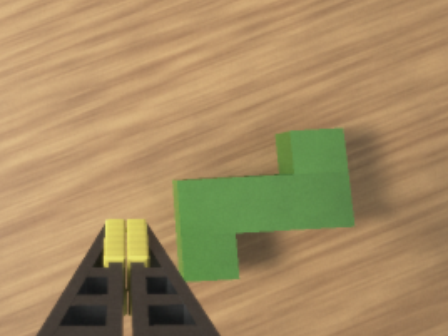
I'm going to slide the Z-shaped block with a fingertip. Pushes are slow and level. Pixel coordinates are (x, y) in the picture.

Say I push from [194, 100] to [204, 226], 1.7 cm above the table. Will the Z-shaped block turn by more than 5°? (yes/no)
yes
